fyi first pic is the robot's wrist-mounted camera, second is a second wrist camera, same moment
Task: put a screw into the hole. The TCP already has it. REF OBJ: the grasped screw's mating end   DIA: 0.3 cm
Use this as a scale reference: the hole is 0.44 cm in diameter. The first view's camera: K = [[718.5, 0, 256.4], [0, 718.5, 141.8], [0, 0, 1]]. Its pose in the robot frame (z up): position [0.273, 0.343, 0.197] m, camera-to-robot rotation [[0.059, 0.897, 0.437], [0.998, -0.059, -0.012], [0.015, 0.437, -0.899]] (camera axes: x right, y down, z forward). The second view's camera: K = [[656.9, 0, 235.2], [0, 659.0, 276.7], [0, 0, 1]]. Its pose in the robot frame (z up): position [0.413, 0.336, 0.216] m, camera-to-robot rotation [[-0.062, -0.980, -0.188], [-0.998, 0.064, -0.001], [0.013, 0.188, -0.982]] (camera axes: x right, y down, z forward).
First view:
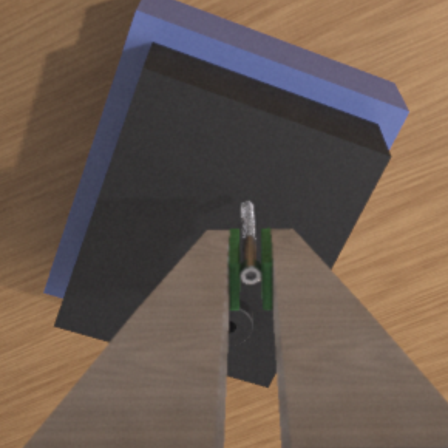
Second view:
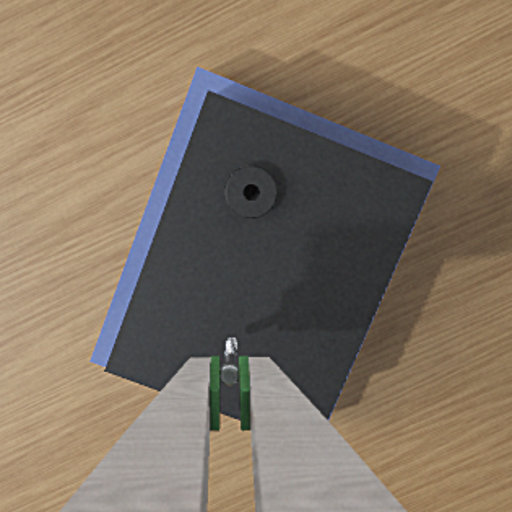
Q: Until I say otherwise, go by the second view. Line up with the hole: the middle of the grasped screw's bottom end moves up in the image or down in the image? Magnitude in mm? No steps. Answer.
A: Up, 39.5 mm
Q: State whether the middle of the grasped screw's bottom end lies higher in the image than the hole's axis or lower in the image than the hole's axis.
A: Lower
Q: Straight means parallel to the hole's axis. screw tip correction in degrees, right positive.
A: -1.6
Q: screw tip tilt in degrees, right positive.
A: 1.6
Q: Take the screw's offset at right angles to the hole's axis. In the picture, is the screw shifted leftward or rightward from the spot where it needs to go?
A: It's shifted leftward.
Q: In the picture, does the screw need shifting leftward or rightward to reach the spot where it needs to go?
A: It needs shifting rightward.
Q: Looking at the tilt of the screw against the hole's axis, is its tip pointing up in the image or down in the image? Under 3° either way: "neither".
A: neither
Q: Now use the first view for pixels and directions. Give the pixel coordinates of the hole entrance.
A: (228, 327)
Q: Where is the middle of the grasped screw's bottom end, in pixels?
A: (246, 205)
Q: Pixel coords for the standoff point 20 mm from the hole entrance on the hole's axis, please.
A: (226, 381)
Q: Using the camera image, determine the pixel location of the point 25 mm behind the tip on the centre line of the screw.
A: (250, 268)
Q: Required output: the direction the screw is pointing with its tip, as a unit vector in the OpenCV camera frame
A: [-0.04, -0.45, 0.89]
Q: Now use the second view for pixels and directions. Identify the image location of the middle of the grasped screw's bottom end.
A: (232, 342)
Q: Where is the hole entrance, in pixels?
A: (251, 192)
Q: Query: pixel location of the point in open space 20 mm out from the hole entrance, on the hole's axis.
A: (254, 197)
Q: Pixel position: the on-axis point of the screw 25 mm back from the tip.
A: (229, 372)
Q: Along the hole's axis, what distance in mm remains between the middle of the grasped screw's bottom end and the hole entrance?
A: 2.5 mm
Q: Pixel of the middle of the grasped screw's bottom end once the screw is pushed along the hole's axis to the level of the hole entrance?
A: (231, 339)
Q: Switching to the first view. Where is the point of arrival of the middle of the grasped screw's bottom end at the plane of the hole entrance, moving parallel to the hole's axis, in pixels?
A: (246, 200)
